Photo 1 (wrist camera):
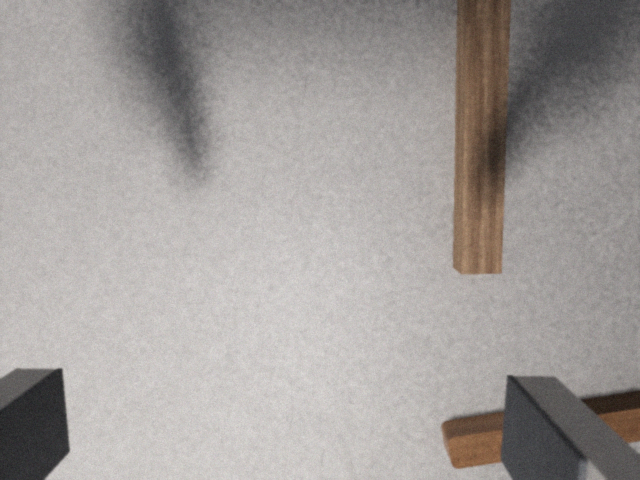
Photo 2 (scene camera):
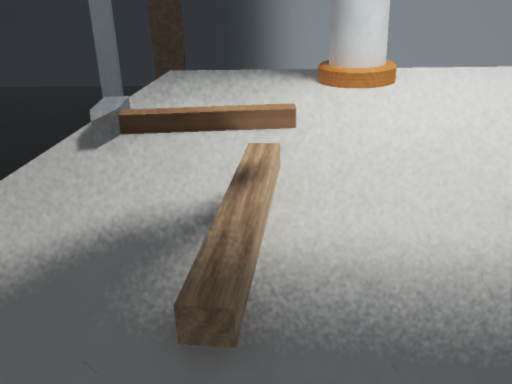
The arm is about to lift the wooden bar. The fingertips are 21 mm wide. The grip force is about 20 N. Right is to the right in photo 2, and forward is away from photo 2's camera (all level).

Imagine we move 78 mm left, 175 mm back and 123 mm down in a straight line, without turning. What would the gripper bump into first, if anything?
Nothing
